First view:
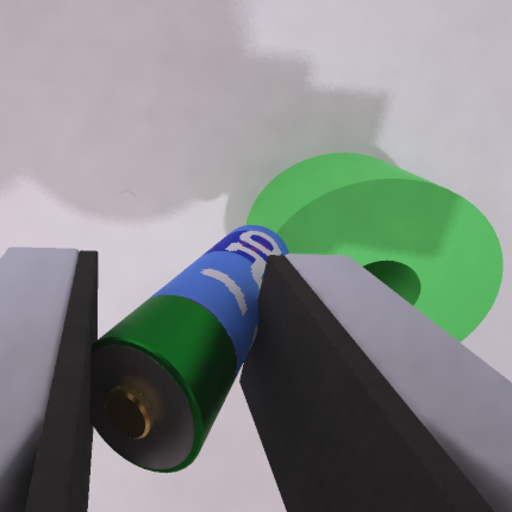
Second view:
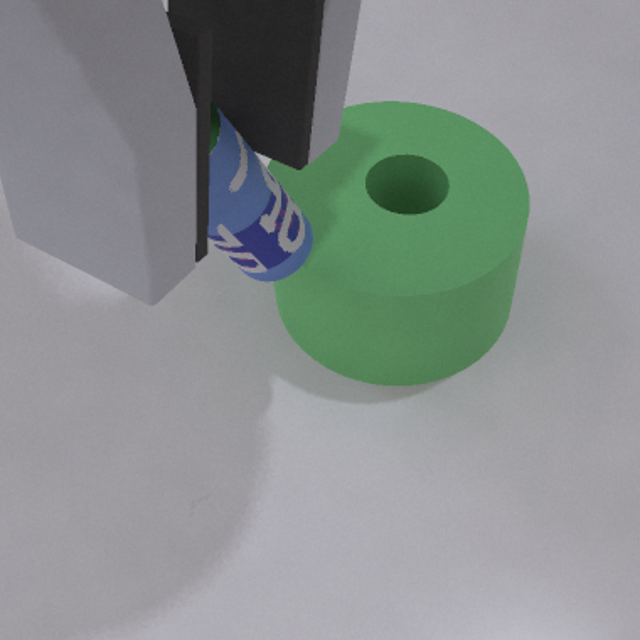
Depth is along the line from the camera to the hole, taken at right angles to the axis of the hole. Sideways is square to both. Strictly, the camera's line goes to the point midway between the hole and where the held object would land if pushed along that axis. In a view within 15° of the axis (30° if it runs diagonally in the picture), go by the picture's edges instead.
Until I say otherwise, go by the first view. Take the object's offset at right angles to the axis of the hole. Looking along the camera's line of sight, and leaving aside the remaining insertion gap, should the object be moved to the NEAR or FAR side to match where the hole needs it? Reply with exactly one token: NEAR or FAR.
FAR

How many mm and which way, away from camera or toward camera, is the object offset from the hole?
26.8 mm toward the camera.

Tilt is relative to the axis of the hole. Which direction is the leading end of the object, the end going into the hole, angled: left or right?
right

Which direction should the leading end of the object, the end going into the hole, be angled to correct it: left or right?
left

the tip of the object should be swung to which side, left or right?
left

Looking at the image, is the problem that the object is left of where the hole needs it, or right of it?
It's left of it.

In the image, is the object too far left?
Yes

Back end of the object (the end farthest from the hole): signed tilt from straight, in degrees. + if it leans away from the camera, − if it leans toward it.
-17°

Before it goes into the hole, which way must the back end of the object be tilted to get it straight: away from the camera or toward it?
The back end must be tilted 17° away from the camera.
